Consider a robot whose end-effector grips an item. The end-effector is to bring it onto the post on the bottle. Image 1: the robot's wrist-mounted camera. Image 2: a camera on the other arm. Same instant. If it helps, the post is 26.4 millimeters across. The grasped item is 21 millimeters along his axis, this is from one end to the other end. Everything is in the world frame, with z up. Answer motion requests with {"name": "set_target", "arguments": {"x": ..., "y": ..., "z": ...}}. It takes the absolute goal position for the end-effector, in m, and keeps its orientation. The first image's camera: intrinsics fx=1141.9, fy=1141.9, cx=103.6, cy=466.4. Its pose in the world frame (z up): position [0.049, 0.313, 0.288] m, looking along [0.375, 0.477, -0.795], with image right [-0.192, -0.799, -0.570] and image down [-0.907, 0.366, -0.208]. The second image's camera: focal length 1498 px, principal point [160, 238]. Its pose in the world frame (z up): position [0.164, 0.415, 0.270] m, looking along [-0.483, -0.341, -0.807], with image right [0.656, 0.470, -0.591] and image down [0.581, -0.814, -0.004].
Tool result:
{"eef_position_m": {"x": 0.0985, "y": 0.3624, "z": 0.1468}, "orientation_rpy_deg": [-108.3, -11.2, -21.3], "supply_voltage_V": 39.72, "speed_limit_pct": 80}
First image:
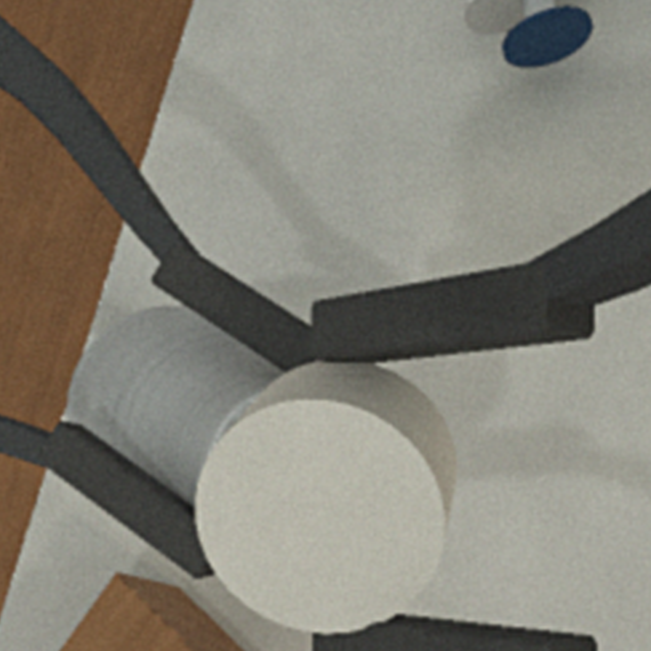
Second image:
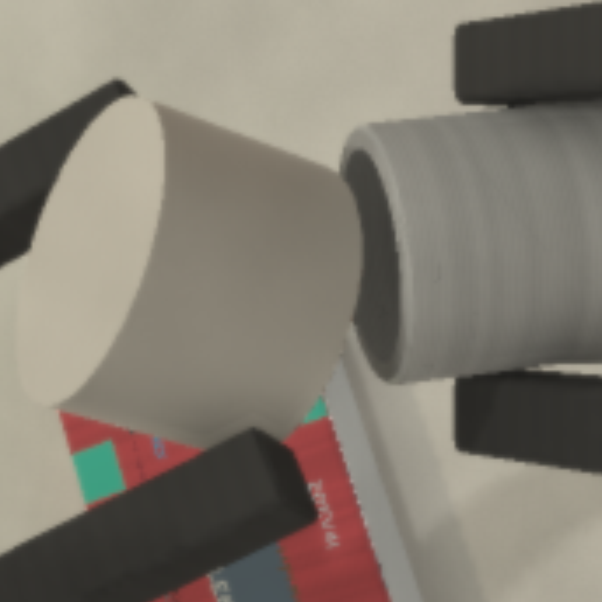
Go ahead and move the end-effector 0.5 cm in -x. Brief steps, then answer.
Now at {"x": 0.0985, "y": 0.3624, "z": 0.1468}
Move by {"x": -0.0050, "y": 0.0000, "z": 0.0000}
x: 0.0985 - 0.0050 = 0.0935
y: 0.3624 + 0.0000 = 0.3624
z: 0.1468 + 0.0000 = 0.1468
So: {"name": "set_target", "arguments": {"x": 0.0935, "y": 0.3624, "z": 0.1468}}
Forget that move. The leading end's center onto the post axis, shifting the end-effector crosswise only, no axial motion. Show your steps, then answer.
Now at {"x": 0.0985, "y": 0.3624, "z": 0.1468}
Move by {"x": -0.0016, "y": 0.0043, "z": 0.0020}
x: 0.0985 - 0.0016 = 0.0969
y: 0.3624 + 0.0043 = 0.3667
z: 0.1468 + 0.0020 = 0.1488
So: {"name": "set_target", "arguments": {"x": 0.0969, "y": 0.3667, "z": 0.1488}}
